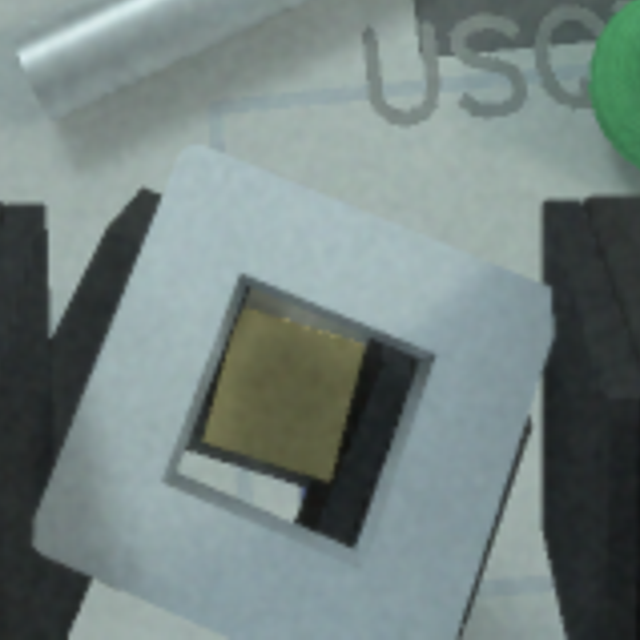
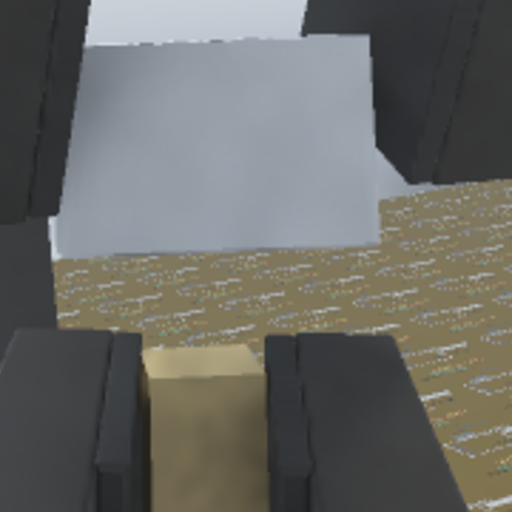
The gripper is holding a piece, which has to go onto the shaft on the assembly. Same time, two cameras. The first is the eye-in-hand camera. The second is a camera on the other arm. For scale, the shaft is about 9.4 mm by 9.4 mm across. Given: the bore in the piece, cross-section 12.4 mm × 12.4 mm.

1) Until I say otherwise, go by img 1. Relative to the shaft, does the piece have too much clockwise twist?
Yes.

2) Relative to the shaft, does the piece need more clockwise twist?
No.

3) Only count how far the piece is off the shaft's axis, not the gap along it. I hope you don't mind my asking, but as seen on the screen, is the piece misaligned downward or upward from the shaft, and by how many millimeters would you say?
Downward, 0.9 mm

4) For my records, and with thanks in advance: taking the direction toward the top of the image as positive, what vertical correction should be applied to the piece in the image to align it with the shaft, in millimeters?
+0.9 mm

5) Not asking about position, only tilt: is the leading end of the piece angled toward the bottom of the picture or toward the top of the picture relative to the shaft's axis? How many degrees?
Down, 2°

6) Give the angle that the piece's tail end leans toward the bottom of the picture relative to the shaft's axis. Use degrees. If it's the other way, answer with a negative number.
-2

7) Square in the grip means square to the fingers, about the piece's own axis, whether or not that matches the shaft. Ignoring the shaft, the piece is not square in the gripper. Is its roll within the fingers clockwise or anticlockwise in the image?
Clockwise

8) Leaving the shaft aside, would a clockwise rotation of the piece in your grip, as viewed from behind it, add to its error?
Yes

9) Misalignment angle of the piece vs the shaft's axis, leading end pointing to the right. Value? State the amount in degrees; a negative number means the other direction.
0
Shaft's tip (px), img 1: [284, 393]
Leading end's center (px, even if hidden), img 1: [299, 414]
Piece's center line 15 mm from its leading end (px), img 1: [300, 417]
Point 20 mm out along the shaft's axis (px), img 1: [284, 406]
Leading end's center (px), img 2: [212, 231]
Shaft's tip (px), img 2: [199, 361]
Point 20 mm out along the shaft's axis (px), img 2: [194, 119]
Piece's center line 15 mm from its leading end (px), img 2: [204, 50]
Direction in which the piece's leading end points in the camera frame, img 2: [0.04, 1.00, -0.08]
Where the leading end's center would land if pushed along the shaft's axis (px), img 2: [215, 362]
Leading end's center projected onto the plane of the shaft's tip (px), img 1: [298, 406]
